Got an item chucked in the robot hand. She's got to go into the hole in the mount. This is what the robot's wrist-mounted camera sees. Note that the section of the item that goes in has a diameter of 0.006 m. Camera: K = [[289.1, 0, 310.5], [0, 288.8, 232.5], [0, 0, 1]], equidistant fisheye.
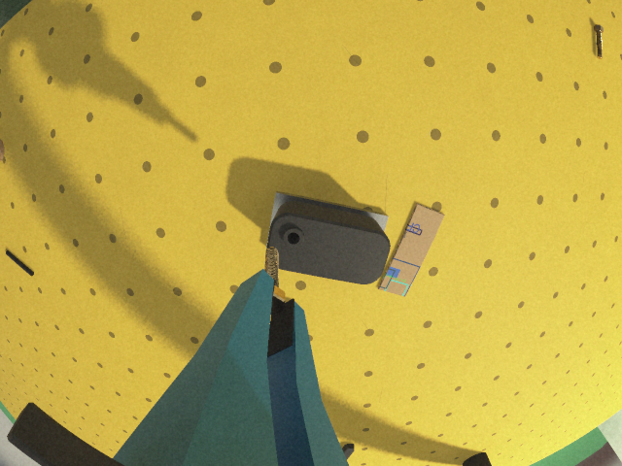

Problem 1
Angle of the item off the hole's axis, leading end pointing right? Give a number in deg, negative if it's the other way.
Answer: -9
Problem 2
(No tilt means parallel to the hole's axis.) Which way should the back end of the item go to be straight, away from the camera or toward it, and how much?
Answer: Toward the camera, 6 degrees.
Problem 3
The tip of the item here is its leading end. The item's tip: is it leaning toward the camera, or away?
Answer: toward
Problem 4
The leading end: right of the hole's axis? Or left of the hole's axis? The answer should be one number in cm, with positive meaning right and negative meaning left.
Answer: -0.87
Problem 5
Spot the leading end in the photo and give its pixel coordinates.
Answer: (271, 252)
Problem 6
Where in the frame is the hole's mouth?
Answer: (293, 238)
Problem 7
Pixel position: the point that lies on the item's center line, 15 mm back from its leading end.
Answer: (271, 270)
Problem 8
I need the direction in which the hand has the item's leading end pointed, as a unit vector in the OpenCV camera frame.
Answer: [-0.11, -0.45, 0.89]
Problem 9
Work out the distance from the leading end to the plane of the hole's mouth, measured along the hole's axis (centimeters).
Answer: 2.63 cm
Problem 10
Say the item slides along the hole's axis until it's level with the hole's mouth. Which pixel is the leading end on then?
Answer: (278, 233)
